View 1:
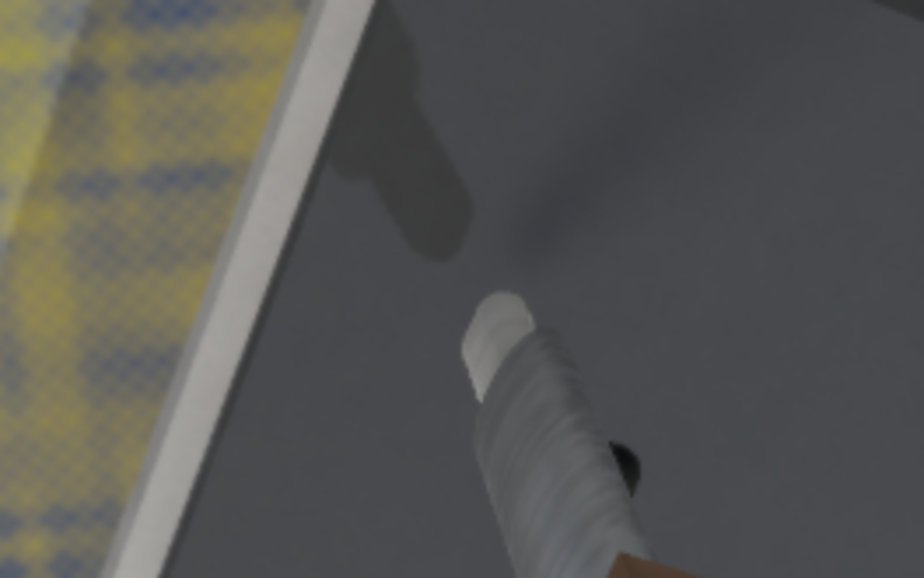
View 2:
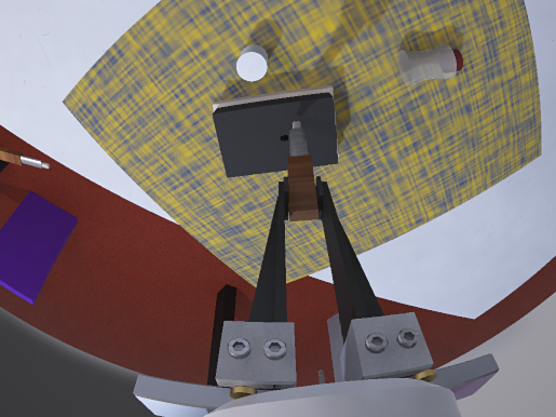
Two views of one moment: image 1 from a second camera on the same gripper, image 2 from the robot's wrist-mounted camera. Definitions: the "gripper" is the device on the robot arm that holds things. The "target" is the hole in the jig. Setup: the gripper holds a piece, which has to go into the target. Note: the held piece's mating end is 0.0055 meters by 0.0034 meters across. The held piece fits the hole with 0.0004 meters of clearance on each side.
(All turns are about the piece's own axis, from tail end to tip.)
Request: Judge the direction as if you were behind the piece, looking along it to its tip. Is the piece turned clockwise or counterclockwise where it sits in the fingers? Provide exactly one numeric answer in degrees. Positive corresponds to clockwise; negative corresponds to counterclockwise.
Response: -6.2
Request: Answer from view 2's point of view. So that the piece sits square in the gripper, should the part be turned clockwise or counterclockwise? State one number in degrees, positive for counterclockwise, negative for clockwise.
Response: -6.2
